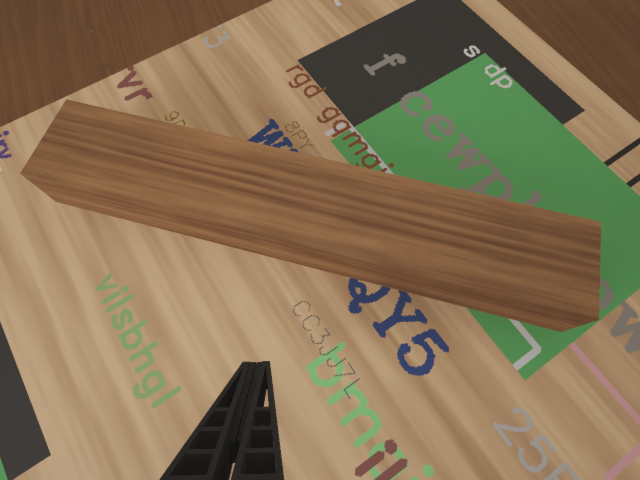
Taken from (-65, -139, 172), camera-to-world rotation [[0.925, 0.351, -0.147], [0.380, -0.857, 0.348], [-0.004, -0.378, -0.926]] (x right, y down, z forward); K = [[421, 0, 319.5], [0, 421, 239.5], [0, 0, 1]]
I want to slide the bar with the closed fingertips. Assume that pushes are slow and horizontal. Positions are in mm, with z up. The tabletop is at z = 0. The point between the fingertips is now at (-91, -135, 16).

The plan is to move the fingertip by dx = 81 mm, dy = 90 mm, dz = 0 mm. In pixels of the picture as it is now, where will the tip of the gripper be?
(536, 235)

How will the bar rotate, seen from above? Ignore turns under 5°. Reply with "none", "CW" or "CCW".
CCW

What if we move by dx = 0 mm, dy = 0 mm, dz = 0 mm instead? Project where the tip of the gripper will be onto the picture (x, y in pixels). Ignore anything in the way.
(257, 370)

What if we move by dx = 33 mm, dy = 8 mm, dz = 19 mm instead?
(355, 381)

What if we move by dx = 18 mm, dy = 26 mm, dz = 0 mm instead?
(332, 323)
